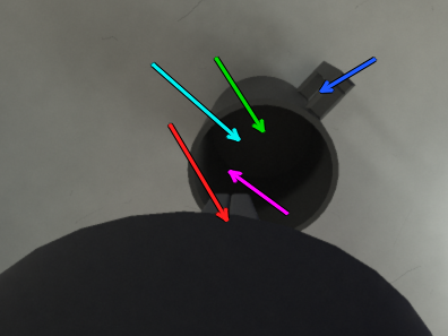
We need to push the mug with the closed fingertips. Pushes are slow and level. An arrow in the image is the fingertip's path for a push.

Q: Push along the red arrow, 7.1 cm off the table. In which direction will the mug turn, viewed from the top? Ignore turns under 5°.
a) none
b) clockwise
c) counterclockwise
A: c
